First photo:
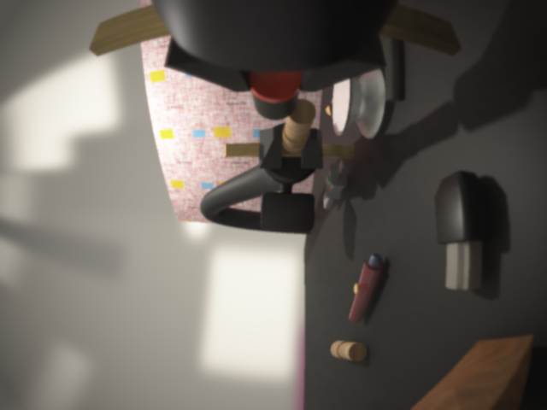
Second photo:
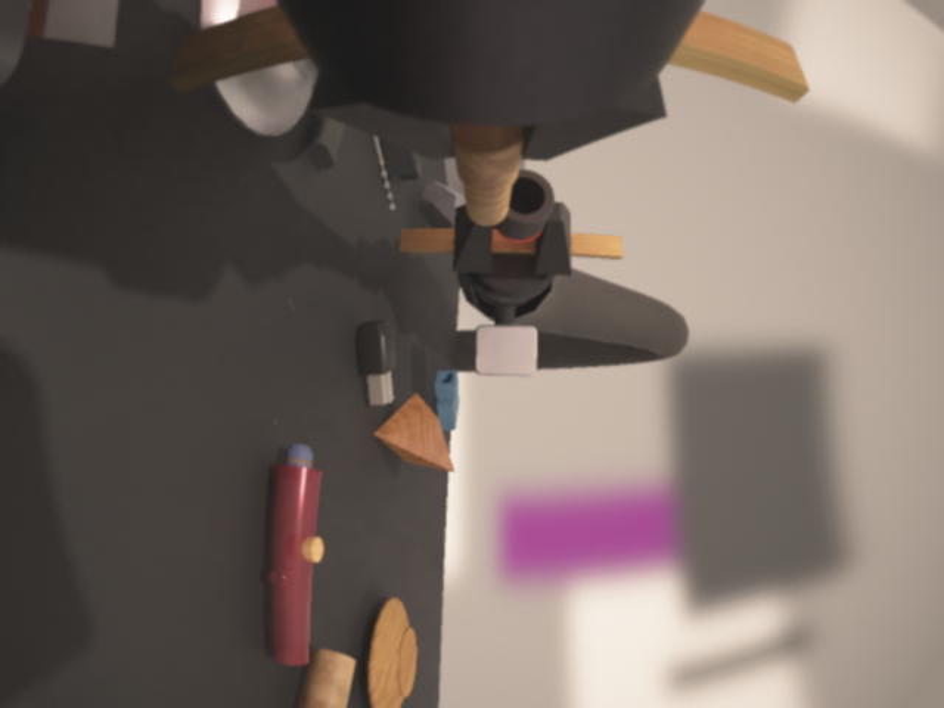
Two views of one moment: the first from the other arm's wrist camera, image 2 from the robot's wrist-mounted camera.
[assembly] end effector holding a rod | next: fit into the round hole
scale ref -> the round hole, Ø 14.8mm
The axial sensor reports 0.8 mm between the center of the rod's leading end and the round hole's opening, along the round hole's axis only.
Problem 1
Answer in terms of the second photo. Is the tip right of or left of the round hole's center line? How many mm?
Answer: left, 12.6 mm
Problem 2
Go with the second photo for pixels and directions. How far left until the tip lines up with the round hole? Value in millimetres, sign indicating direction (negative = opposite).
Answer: -12.6
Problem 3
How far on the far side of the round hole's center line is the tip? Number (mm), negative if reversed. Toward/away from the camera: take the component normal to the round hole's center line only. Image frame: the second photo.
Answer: -6.5
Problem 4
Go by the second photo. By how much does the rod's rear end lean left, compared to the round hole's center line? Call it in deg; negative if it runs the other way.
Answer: -0.1
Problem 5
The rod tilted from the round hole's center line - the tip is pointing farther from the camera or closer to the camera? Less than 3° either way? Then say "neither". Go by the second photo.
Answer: neither
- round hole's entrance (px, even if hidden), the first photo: x=275, y=101
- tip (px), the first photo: x=301, y=111
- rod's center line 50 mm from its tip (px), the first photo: x=294, y=139
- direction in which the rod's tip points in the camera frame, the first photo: [-0.01, -0.02, -1.00]
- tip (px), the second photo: x=486, y=206
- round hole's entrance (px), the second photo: x=524, y=195
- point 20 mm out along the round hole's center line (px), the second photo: x=530, y=170
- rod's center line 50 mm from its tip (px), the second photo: x=487, y=132
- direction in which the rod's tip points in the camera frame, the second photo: [0.03, 0.00, 1.00]
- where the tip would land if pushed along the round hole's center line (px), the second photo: x=486, y=207
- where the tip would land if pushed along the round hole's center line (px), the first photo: x=302, y=110
